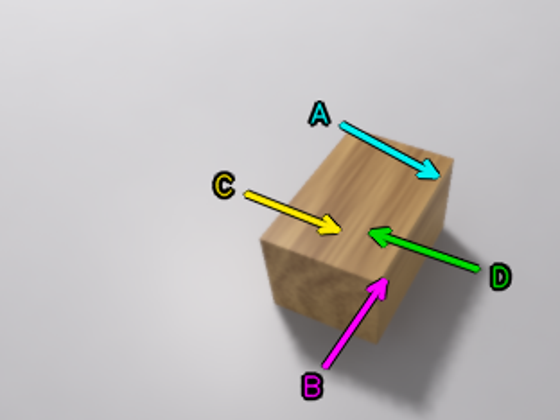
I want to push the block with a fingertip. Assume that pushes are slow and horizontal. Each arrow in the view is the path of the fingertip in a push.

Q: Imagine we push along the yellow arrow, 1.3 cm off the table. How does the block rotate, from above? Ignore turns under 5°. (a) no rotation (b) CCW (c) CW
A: a

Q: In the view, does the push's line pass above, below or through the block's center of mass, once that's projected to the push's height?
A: Through it

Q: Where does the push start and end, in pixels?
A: From [247, 194] to [336, 229]
